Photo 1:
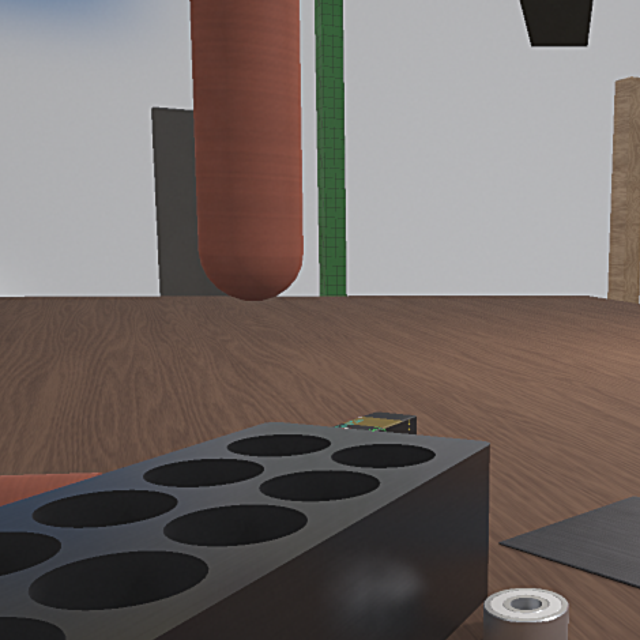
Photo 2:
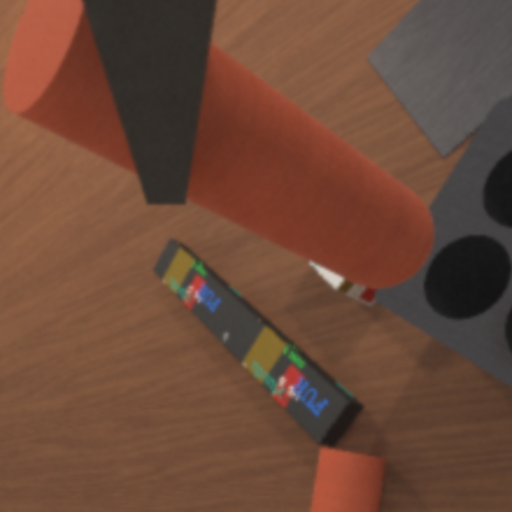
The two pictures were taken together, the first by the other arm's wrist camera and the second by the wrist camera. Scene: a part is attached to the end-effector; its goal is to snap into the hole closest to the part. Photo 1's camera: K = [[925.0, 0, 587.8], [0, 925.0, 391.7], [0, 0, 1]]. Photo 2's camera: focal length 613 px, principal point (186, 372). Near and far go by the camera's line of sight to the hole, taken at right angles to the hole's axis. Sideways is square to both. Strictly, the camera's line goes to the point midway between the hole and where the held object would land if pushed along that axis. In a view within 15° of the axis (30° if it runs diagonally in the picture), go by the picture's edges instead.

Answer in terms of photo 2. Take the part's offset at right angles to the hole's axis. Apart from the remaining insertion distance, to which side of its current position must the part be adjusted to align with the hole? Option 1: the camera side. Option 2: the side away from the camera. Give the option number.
2
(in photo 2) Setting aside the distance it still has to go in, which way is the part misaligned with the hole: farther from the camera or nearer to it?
Nearer
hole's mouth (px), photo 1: (279, 444)
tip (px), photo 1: (253, 300)
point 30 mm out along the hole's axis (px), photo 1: (277, 338)
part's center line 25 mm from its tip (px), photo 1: (250, 205)
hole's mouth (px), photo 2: (465, 277)
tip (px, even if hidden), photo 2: (405, 252)
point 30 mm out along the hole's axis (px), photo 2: (417, 246)
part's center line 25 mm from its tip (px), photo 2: (352, 220)
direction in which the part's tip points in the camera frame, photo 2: [0.75, 0.19, 0.64]
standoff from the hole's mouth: 41 mm
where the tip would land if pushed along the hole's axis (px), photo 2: (473, 293)
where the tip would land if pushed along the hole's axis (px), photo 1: (257, 448)
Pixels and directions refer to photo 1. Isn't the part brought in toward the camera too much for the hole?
Yes
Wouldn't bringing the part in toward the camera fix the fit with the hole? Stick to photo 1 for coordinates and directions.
No
